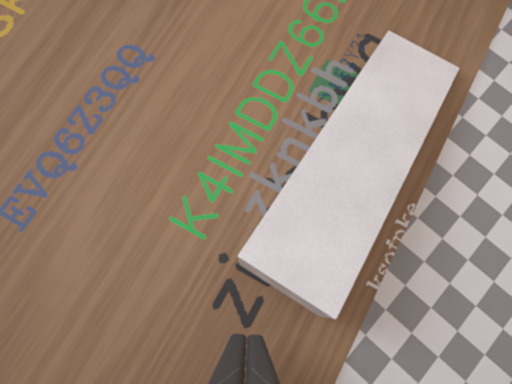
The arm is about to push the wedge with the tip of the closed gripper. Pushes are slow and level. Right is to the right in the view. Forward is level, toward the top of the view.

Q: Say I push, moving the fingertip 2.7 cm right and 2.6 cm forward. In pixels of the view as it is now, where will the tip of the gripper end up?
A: (330, 264)

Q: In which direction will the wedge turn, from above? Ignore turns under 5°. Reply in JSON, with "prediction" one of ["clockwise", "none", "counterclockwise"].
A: {"prediction": "counterclockwise"}
